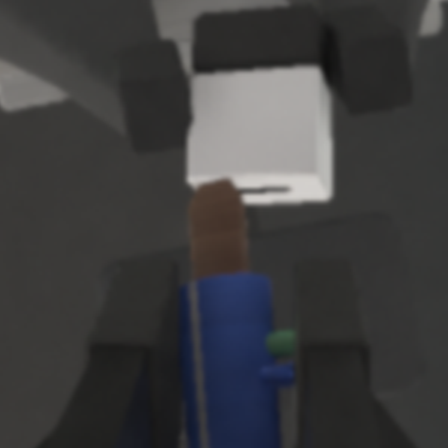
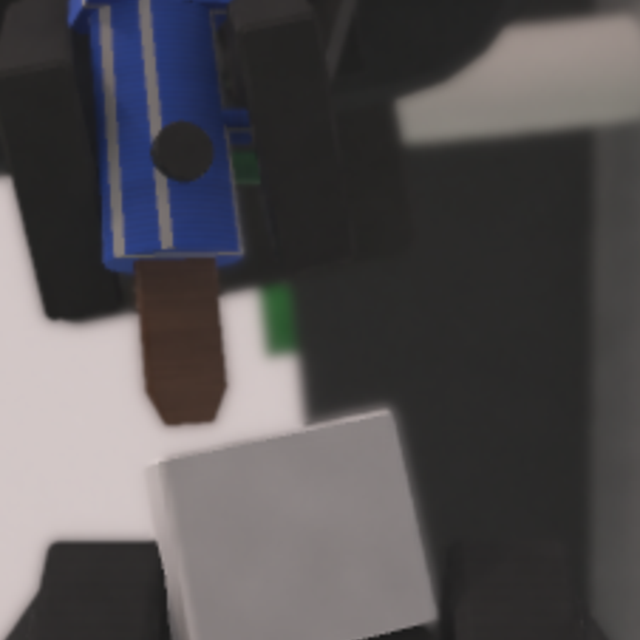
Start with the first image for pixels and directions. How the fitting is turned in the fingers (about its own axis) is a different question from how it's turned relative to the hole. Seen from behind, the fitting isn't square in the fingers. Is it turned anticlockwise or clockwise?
anticlockwise
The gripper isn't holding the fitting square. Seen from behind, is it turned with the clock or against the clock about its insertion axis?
It's turned against the clock.
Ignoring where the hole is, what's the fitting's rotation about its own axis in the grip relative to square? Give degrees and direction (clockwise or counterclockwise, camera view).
22° counterclockwise
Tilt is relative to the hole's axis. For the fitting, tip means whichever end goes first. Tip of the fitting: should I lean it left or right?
Right.
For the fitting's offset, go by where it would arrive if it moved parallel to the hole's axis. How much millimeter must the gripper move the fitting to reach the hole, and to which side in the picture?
5.7 mm to the right
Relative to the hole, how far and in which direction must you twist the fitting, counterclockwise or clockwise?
Twist it 11° clockwise.
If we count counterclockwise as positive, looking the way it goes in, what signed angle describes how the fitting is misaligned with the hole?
11°
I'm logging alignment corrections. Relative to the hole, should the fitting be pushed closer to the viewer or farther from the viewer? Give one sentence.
It should be pushed farther from the viewer.
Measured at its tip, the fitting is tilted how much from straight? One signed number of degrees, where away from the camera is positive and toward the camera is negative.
+5°
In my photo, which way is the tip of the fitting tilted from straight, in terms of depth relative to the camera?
Away from the camera
